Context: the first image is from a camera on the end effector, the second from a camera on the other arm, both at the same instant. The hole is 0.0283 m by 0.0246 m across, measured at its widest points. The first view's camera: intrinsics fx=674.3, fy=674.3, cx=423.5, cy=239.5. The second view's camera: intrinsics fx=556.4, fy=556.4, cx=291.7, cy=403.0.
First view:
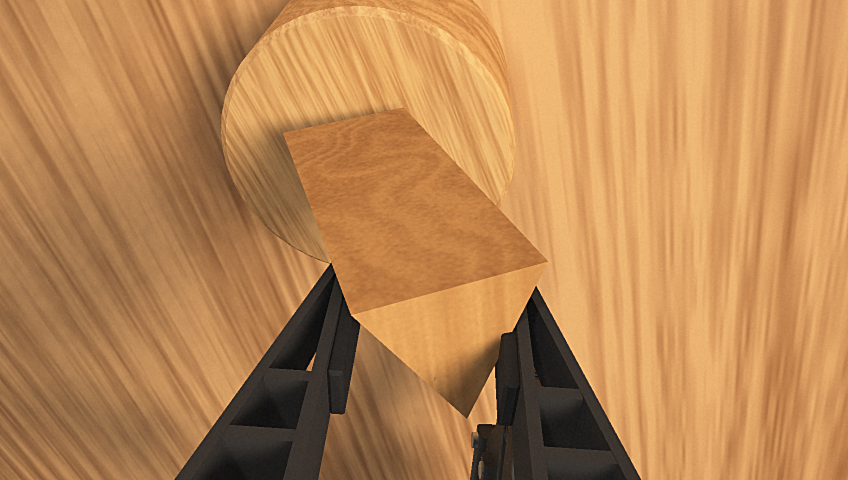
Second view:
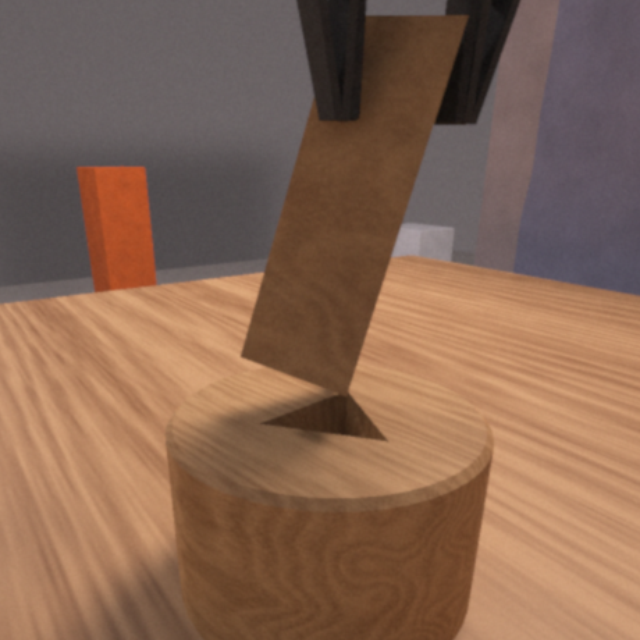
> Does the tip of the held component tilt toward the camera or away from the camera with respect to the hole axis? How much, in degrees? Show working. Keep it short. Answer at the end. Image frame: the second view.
If it were straight, the held component would be seen about 69° from end-on
It's seen about 84° from end-on
Its back end leans 84 - 69 = 15° away from the camera, so its tip points toward the camera
So: Toward, 15°

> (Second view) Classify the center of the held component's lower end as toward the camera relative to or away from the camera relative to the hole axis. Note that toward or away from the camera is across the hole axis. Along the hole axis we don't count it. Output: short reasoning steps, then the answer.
The second view: tip at (308, 377), hole at (331, 416)
The first view: tip at (350, 152), hole at (367, 165)
Let g be the gap along the axis, d the offset away from the second view's camera, and s the offset to the right in the second view
s ≈ -5.4 mm
In the second view it looks 8.8 mm out along the axis: 0.91 g + 0.42 d + 0.01 s = 8.8
In the first view it looks -1.7 mm out along the axis: 0.5 g - 0.86 d + 0.12 s = -1.7
Solving: g = 7.2 mm, d = 5.4 mm
So: Away

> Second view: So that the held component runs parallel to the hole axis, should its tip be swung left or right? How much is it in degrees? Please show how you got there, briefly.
Tip at (308, 377)
50 mm back along its center line: (376, 154)
If it were straight, that would be at (310, 133)
The difference has a component of 68.6 px right
At about 4.95 px/mm, that's 68.6 / 4.95 = 13.9 mm
Its back end leans asin(13.9 / 50) = 16° that way, so its tip points left
So: Right, 16°

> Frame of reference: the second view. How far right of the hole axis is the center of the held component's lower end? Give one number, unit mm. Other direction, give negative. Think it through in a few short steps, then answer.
Tip at (308, 377), hole at (331, 416)
Gap along the axis ≈ 7.3 mm
Pushed straight in, it lands at (307, 406)
Its miss has a component of 23.5 px left
Scale that way ≈ 4.38 px/mm
Offset = 23.5 / 4.38 = 5.4 mm
So: -5.4

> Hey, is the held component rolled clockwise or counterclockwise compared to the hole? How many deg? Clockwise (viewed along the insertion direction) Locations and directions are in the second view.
Clockwise, 16°

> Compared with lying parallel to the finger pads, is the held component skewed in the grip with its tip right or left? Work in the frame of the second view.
Left
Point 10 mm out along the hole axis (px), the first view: (362, 185)
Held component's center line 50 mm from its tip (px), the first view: (410, 255)
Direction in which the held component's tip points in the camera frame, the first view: [-0.30, -0.45, 0.84]
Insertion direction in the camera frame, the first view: [0.06, -0.57, 0.82]
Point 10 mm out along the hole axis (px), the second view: (332, 375)
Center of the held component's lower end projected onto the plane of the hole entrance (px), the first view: (354, 138)

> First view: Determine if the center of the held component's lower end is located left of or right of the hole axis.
Left

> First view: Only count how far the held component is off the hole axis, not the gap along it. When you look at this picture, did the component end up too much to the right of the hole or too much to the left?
left
